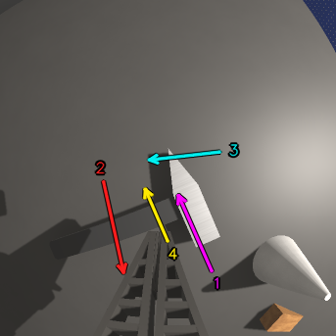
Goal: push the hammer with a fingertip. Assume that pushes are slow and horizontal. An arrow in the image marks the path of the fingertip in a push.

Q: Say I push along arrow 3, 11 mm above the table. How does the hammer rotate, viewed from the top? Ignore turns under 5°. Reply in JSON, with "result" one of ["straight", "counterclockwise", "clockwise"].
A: {"result": "counterclockwise"}
